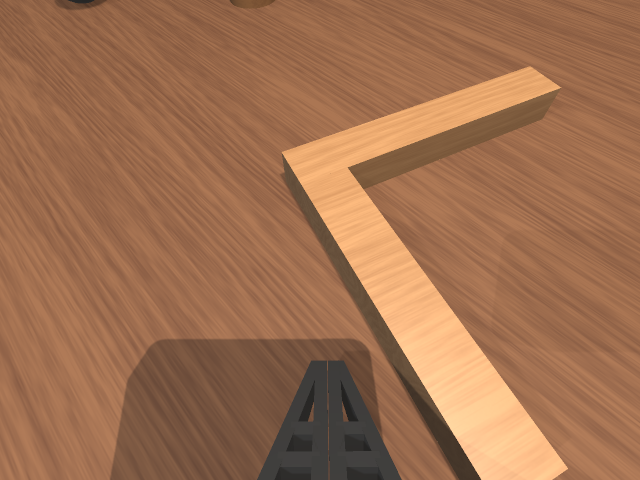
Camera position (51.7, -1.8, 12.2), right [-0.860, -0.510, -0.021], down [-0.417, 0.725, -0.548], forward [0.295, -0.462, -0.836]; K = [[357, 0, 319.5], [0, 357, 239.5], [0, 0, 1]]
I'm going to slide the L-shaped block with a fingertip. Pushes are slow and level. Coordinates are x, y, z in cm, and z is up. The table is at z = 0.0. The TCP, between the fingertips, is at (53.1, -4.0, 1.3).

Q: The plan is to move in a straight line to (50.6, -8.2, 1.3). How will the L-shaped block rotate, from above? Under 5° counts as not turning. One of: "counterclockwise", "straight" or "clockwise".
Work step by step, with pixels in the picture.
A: The push goes from (327, 365) to (456, 291).
In the picture, it goes mostly right.
The center of mass is at (415, 198). Projected to the push's height, it's at (417, 191).
The push's line passes below the center of mass.
Pushing right, below the center of mass, turns it counterclockwise.
Answer: counterclockwise

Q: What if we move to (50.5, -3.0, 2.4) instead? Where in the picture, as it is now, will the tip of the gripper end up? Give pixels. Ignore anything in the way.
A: (399, 450)
